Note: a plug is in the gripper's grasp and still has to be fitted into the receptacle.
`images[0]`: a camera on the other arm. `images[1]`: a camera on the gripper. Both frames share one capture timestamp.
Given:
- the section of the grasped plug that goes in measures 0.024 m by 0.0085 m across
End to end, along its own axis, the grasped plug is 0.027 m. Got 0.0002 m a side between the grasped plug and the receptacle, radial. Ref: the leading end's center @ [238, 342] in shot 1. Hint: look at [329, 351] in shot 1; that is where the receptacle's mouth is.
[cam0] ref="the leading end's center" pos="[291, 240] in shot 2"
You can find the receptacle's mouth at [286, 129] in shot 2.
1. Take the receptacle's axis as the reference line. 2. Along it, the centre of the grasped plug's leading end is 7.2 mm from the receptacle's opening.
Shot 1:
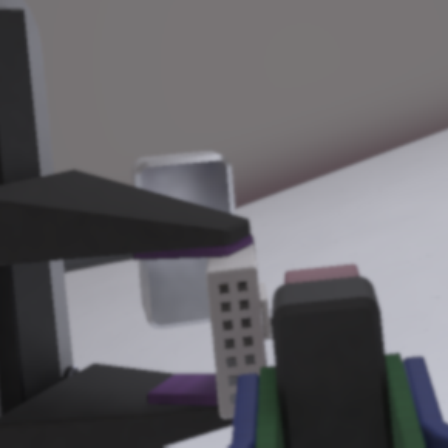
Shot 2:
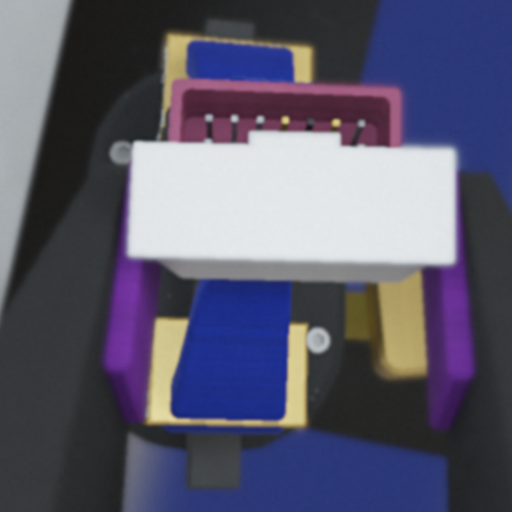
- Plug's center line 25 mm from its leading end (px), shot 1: [237, 306]
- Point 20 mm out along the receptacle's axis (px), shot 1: [325, 312]
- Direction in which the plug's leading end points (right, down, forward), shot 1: [0.08, -0.02, -1.00]
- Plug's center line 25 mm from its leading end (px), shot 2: [292, 206]
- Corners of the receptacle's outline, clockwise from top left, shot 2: [182, 88], [390, 96], [390, 170], [178, 162]
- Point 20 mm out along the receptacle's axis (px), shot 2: [298, 68]
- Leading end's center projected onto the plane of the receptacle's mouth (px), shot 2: [287, 252]
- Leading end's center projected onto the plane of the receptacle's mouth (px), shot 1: [236, 358]

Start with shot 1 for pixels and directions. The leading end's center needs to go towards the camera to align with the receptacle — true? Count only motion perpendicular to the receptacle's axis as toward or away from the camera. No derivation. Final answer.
Yes

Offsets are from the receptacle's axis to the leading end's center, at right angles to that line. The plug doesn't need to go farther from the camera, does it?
No, it doesn't.

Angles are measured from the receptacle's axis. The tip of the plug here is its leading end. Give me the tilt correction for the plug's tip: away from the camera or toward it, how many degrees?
Away from the camera, 4°

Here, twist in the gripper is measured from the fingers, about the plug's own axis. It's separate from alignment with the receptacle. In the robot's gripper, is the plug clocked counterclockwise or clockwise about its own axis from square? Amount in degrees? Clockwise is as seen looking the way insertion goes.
0 degrees

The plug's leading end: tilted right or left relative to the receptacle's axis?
Right

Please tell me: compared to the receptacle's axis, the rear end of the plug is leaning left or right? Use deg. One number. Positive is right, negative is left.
-4

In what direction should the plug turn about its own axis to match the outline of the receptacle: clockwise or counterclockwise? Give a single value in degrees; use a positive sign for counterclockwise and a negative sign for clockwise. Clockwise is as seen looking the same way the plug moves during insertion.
0
